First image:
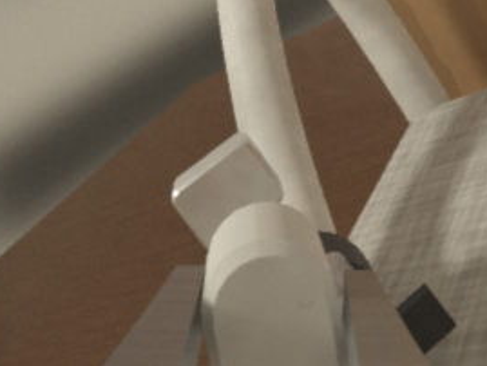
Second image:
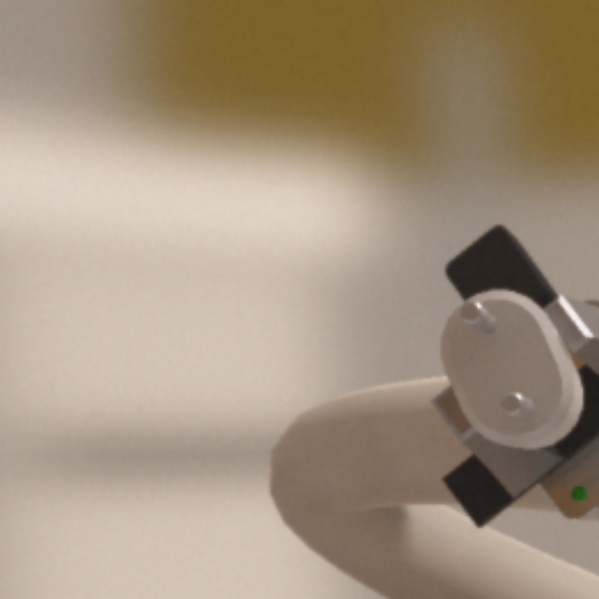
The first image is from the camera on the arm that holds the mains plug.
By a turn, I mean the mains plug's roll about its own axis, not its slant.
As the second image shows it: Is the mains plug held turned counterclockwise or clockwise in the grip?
Clockwise

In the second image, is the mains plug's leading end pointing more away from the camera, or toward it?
Toward
